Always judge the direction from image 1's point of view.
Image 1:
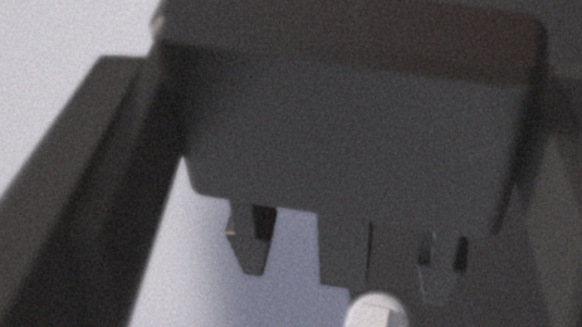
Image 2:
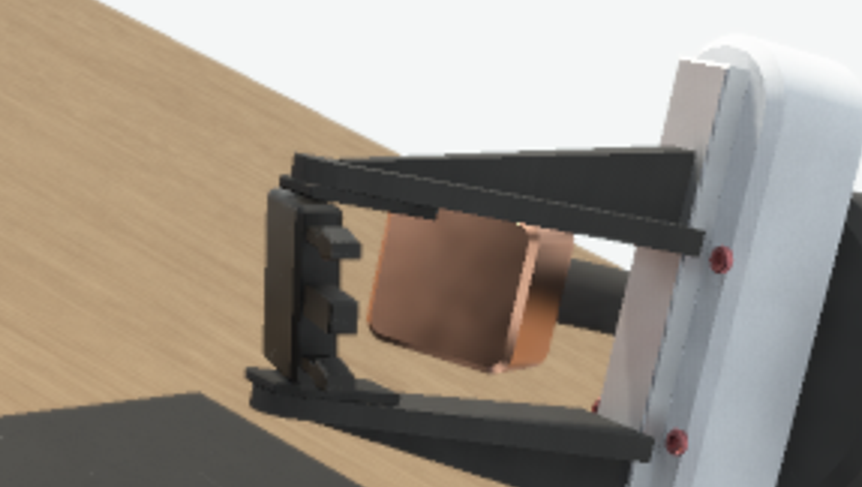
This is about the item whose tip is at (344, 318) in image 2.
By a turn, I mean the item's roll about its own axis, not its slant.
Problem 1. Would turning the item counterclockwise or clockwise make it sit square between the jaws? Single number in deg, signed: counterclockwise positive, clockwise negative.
+8.9
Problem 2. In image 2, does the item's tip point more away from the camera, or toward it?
Toward
